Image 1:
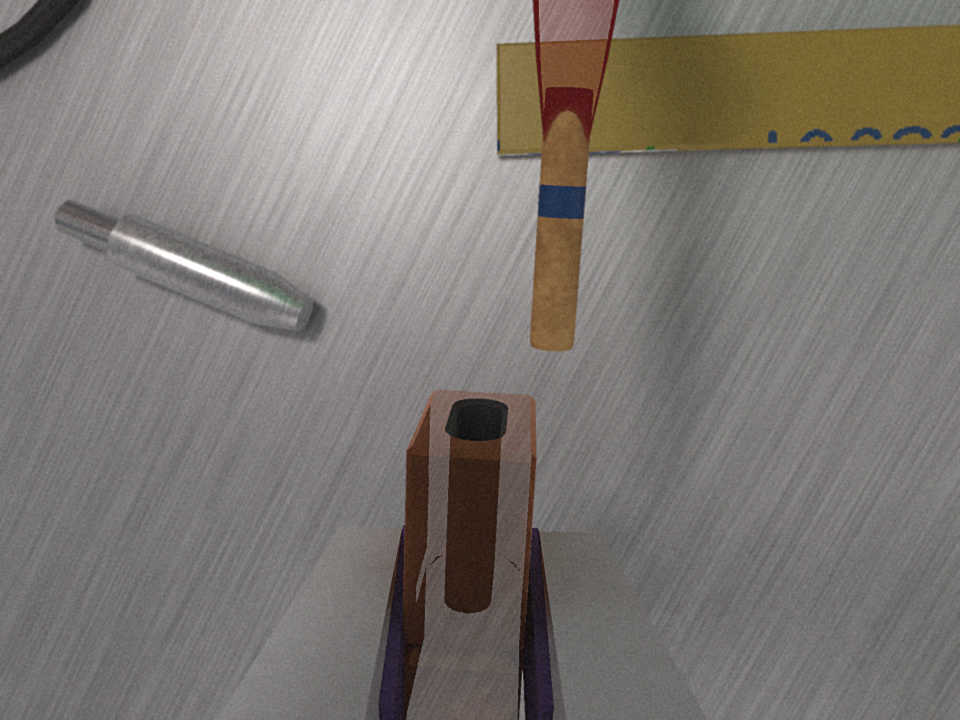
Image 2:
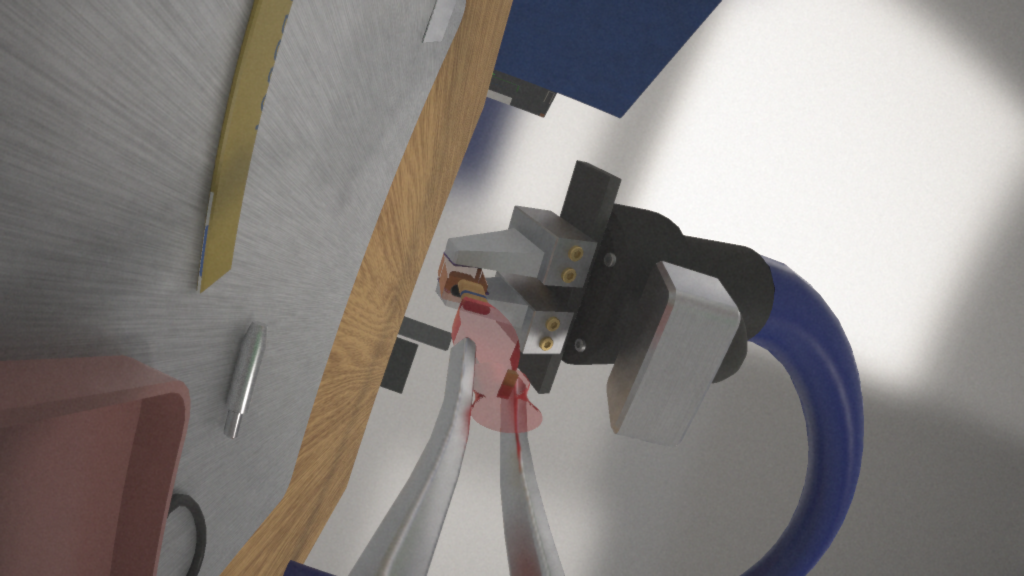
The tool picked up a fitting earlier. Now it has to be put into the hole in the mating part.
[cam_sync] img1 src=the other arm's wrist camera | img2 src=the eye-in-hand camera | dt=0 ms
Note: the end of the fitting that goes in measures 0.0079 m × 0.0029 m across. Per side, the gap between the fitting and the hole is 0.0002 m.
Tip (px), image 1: (552, 338)
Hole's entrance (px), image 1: (478, 417)
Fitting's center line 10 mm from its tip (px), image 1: (562, 187)
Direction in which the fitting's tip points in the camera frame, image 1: [-0.04, 0.97, 0.25]
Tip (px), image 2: (470, 285)
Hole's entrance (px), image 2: (464, 292)
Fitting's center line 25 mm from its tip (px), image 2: (480, 323)
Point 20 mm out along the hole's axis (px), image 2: (471, 320)
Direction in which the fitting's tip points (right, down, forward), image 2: [-0.17, -0.39, 0.90]
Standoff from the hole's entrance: 5.9 mm
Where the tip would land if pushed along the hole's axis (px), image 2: (468, 278)
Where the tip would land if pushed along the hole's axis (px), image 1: (546, 421)
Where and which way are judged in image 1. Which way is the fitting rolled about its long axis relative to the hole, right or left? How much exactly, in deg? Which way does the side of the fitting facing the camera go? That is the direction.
Left, 3°
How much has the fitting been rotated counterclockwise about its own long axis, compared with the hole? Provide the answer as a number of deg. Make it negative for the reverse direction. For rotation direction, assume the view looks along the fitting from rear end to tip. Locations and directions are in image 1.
-3
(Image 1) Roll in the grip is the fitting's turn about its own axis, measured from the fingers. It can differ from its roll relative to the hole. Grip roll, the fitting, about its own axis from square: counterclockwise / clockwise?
Counterclockwise
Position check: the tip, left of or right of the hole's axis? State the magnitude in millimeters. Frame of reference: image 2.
Right, 2.2 mm
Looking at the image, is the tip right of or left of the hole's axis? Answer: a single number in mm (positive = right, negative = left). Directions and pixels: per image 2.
2.2
